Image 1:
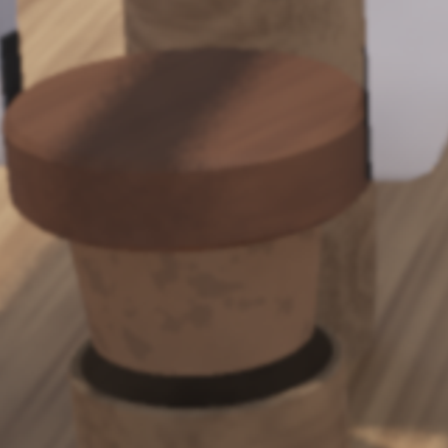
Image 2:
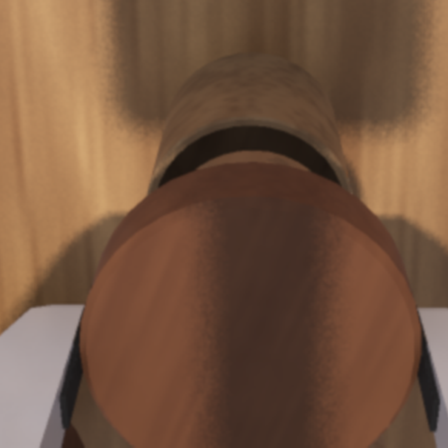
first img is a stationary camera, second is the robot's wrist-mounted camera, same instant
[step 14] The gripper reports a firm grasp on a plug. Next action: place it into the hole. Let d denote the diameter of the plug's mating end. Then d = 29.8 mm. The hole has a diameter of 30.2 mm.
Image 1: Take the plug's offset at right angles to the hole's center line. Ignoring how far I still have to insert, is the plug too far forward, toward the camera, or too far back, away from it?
It's too far back.

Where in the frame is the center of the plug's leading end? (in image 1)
[203, 329]

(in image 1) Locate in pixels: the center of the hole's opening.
[206, 355]

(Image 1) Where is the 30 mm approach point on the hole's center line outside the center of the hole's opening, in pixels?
[186, 110]

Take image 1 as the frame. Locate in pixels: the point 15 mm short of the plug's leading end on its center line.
[193, 209]

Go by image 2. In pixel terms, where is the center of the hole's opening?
[249, 213]

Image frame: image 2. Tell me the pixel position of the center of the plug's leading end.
[252, 228]

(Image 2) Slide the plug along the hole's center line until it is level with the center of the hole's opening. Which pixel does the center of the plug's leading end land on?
[252, 218]

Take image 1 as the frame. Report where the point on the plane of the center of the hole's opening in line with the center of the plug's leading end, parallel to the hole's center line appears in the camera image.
[205, 352]

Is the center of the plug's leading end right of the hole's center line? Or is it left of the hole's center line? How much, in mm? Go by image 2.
0.5 mm right
